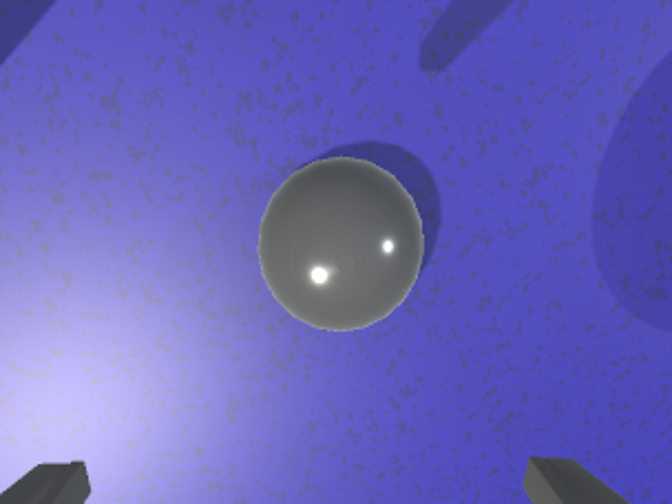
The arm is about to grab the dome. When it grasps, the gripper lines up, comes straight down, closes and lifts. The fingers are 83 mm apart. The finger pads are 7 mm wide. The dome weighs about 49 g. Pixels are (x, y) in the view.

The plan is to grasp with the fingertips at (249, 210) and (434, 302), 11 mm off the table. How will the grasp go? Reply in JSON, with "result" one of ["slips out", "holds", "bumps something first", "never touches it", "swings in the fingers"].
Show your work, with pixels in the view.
Way in: clear.
The fingers overlap it by 23 mm from their tips.
Width at the pads: 63 mm
Once gripped, the pads press on it about 20° from head-on.
Weight: about 49 g
Center of mass: (342, 254), 1 mm horizontally from the middle of where it's gripped
The pads can hold that.
Answer: {"result": "holds"}
